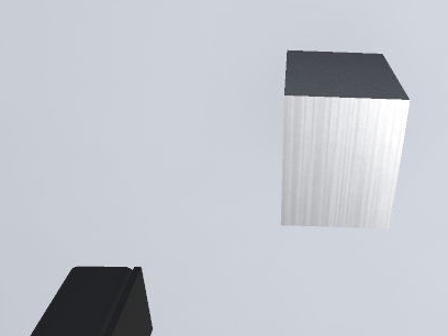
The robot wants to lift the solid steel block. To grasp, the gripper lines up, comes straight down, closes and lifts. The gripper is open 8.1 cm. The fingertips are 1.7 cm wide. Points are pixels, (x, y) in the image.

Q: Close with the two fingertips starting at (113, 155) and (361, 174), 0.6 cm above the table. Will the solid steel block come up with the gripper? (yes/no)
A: no
